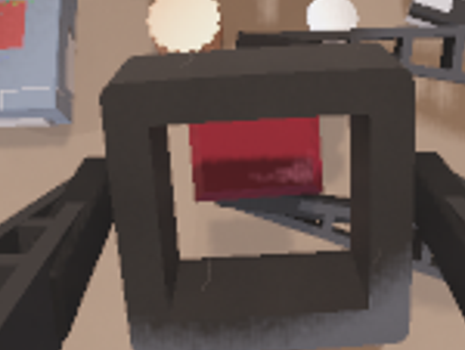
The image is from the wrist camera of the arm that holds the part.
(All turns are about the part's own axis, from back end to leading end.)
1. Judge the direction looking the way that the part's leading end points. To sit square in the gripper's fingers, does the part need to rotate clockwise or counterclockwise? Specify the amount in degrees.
Clockwise, 2°
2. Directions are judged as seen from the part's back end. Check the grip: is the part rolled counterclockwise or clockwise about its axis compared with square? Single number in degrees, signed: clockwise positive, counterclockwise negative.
-2
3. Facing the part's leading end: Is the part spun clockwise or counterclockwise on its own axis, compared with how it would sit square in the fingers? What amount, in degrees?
Clockwise, 2°
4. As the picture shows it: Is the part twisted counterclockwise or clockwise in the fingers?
Counterclockwise
